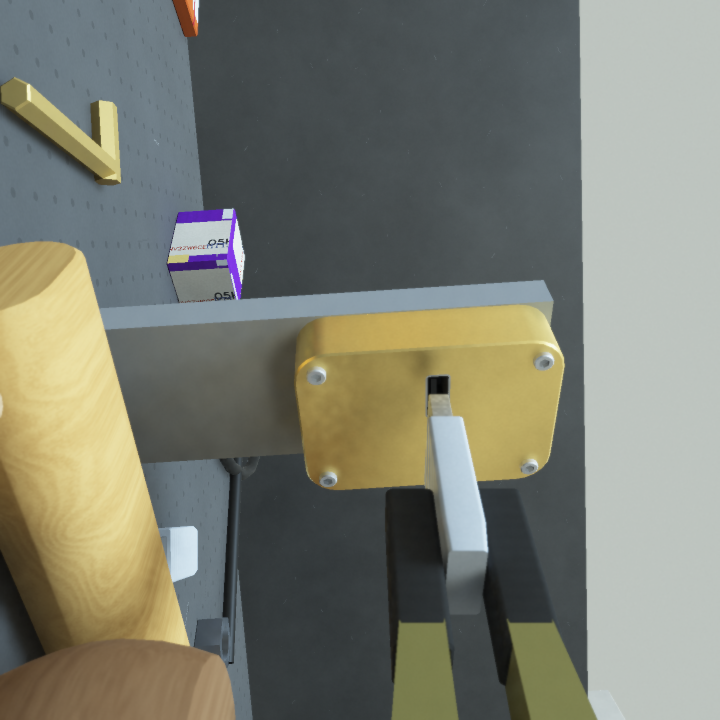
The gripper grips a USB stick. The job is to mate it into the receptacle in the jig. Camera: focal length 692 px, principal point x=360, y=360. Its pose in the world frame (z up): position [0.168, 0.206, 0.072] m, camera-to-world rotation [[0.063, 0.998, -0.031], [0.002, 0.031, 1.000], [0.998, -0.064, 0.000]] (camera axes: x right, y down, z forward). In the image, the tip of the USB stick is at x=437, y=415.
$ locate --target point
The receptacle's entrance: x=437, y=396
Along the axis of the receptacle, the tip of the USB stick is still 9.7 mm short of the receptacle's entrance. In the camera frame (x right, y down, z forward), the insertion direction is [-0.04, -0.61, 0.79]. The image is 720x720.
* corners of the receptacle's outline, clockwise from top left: x=427, y=376, x=448, y=375, x=447, y=415, x=427, y=416
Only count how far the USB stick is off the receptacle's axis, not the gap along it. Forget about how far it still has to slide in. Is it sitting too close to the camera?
Yes
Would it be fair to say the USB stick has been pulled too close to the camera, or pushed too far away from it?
pulled
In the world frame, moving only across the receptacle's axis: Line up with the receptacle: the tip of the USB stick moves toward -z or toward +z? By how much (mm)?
1 mm +z
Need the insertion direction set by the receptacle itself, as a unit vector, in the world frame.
[-0.63, 0.78, 0.00]
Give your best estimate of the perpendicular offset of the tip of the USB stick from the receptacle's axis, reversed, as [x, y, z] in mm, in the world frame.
[1.9, 1.6, 1.4]
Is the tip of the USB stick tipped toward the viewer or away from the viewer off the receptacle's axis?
away
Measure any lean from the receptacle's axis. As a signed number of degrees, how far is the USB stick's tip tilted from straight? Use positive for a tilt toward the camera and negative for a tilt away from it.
-7°
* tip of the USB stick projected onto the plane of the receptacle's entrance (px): x=431, y=388
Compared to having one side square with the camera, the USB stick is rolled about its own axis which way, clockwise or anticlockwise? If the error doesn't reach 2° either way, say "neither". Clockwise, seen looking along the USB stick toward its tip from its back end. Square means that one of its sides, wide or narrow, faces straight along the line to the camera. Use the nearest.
clockwise
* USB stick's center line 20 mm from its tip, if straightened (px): x=449, y=481
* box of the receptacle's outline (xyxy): [427, 375, 448, 416]
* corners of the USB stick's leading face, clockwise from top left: x=428, y=393, x=448, y=393, x=445, y=437, x=425, y=437
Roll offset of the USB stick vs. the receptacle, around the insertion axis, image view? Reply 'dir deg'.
cw 3
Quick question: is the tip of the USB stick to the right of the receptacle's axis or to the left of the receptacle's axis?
left
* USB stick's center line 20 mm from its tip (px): x=446, y=473
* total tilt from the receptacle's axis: 7°
